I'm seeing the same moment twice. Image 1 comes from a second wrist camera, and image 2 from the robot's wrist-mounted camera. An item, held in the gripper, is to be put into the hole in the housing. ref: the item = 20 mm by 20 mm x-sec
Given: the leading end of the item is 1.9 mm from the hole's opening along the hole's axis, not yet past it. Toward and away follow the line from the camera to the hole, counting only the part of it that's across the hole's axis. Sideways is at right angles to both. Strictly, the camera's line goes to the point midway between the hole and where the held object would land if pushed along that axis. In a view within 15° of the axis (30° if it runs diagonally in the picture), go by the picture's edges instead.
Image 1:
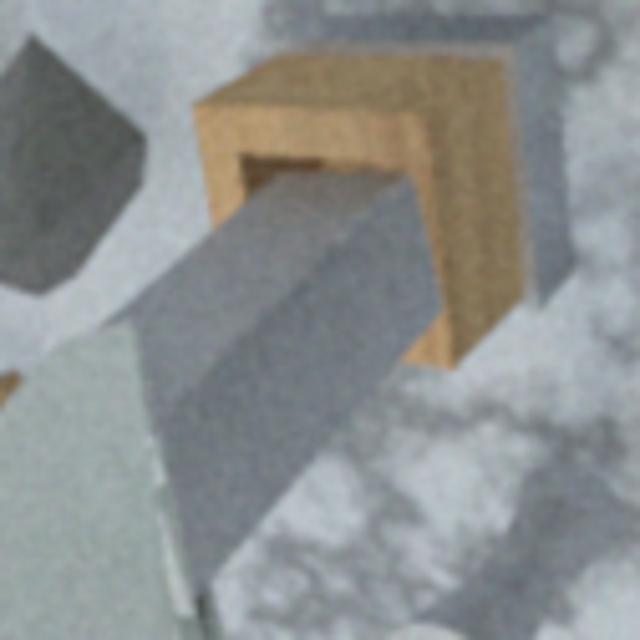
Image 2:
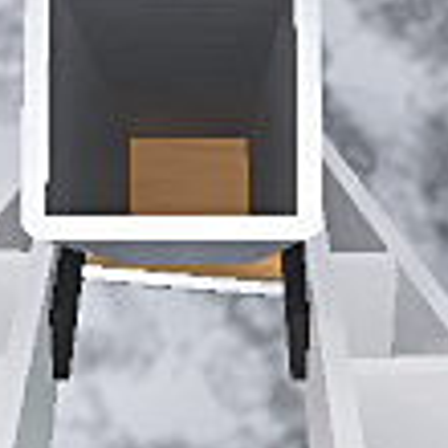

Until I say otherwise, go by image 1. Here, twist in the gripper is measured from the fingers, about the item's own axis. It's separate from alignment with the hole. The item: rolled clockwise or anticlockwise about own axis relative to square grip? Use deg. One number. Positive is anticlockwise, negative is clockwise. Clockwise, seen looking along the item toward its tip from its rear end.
0

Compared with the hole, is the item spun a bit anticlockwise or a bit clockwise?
anticlockwise

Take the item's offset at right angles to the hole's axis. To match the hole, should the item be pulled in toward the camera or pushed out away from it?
Pushed out

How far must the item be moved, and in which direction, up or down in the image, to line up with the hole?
4.0 mm up

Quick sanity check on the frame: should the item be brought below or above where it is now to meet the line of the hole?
Above

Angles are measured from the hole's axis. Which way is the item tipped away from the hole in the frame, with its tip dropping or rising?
rising

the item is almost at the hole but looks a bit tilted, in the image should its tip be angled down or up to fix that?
its tip should be angled down.
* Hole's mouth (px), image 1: x=318, y=235
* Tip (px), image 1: x=357, y=244
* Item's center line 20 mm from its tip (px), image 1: x=280, y=319
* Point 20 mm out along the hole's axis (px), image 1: x=235, y=299
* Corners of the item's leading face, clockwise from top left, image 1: x=271, y=174, x=411, y=169, x=445, y=316, x=307, y=312
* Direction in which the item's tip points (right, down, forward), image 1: [0.54, -0.42, 0.73]
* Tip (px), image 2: x=188, y=195
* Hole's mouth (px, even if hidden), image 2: x=191, y=150
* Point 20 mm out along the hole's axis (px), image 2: x=198, y=132
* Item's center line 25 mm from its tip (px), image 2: x=186, y=183
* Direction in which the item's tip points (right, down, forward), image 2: [0.00, 0.25, 0.97]
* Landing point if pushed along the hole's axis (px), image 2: x=188, y=197
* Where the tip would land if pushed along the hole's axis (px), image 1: x=364, y=238

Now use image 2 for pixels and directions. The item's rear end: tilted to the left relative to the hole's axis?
Yes

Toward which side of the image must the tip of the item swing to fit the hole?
Left
